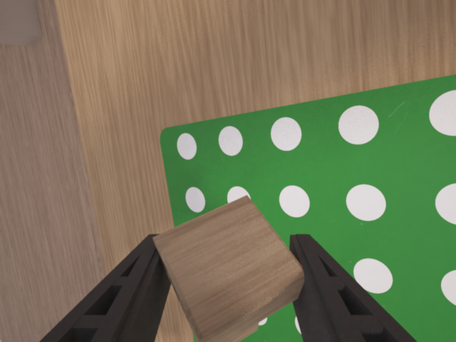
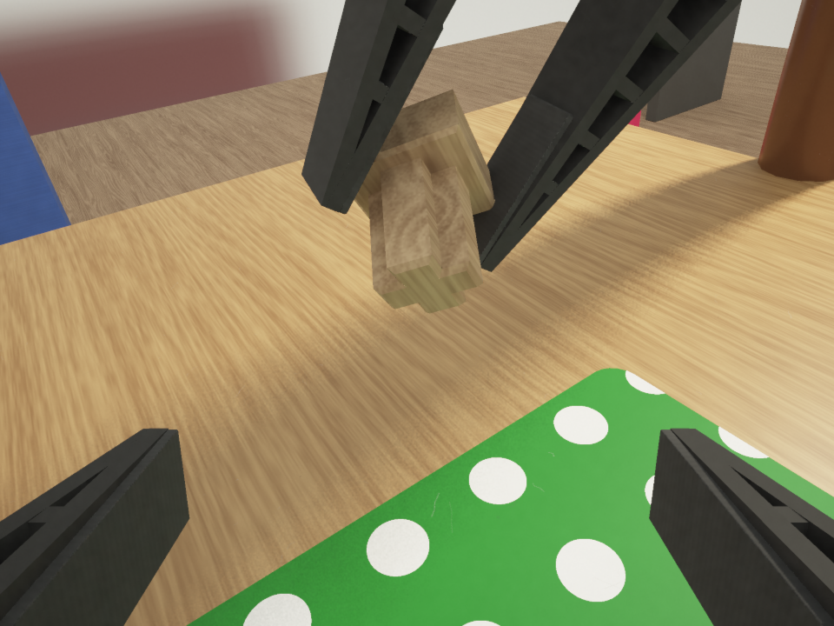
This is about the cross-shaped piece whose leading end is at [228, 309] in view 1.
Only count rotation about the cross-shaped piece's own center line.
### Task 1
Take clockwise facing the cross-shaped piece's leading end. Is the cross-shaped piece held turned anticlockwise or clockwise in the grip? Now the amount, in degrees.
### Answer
29.5 degrees clockwise
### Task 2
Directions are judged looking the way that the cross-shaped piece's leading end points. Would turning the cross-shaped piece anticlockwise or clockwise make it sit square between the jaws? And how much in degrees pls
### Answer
29.5 degrees clockwise
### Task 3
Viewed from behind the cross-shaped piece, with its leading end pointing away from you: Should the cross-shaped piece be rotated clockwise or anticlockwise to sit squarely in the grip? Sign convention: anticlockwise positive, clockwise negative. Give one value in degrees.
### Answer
-29.5
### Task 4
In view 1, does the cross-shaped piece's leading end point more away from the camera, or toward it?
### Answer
Away
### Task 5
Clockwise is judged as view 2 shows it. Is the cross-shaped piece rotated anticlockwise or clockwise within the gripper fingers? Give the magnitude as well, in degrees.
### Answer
29.5 degrees clockwise
